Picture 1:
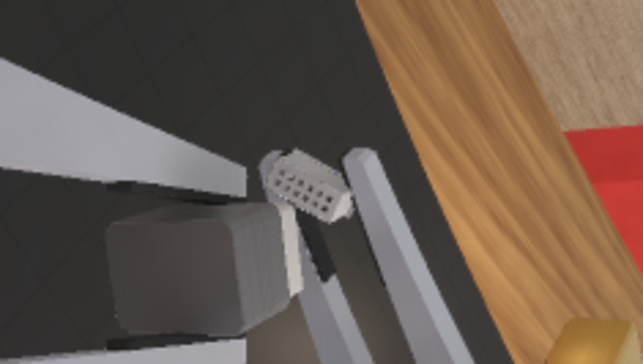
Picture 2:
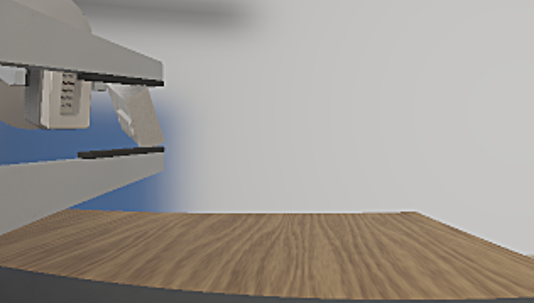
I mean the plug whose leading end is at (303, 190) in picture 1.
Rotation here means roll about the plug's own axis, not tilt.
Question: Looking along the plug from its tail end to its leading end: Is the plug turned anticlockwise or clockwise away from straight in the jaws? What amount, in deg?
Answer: 30.6° anticlockwise
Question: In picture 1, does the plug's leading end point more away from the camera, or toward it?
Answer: Toward
